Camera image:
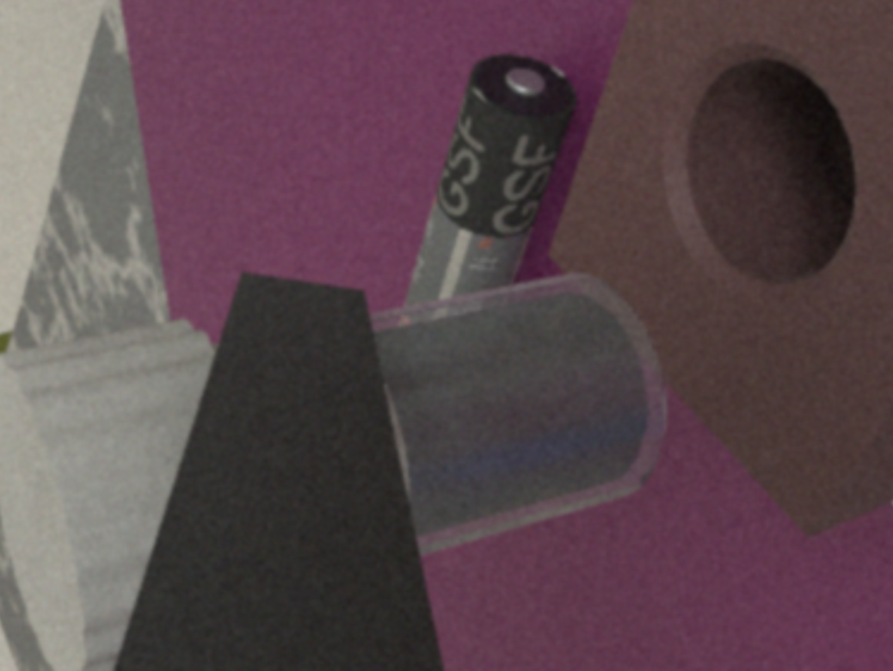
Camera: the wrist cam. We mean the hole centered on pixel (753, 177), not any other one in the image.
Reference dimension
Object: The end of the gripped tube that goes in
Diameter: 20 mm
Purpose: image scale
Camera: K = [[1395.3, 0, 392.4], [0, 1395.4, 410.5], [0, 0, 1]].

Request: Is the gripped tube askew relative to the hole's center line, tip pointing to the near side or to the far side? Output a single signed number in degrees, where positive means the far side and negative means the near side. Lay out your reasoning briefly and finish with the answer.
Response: Tip at (600, 384)
50 mm back along its center line: (39, 521)
If it were straight, that would be at (56, 560)
The difference has a component of 7.7 px to the far side
At about 3.37 px/mm, that's 7.7 / 3.37 = 2.3 mm
Its back end leans asin(2.3 / 50) = 3° that way, so its tip points to the near side
Final answer: -3

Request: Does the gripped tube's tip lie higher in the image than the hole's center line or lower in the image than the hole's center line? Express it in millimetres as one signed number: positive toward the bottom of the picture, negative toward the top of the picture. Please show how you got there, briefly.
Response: Tip at (600, 384), hole at (753, 177)
Gap along the axis ≈ 19.2 mm
Pushed straight in, it lands at (757, 332)
Its miss has a component of 150.9 px toward the bottom of the picture
Scale that way ≈ 10.8 px/mm
Offset = 150.9 / 10.8 = 14.0 mm
Final answer: 14.0

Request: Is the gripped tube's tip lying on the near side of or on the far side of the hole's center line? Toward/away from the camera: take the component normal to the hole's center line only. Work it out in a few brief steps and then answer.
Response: Tip at (600, 384), hole at (753, 177)
Gap along the axis ≈ 19.2 mm
Pushed straight in, it lands at (757, 332)
Its miss has a component of 37.2 px to the far side
Scale that way ≈ 7.74 px/mm
Offset = 37.2 / 7.74 = 4.8 mm
Final answer: far side

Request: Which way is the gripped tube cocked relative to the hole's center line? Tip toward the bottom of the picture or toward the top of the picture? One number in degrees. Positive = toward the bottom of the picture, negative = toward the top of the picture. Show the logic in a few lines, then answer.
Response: Tip at (600, 384)
50 mm back along its center line: (39, 521)
If it were straight, that would be at (56, 560)
The difference has a component of 41.0 px toward the top of the picture
At about 13.91 px/mm, that's 41.0 / 13.91 = 2.9 mm
Its back end leans asin(2.9 / 50) = 3° that way, so its tip points toward the bottom of the picture
Final answer: 3

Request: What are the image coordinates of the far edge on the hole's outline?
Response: (680, 203)

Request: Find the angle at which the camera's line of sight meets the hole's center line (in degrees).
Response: 46

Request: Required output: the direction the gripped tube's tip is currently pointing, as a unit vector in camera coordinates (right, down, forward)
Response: [0.88, -0.21, 0.43]
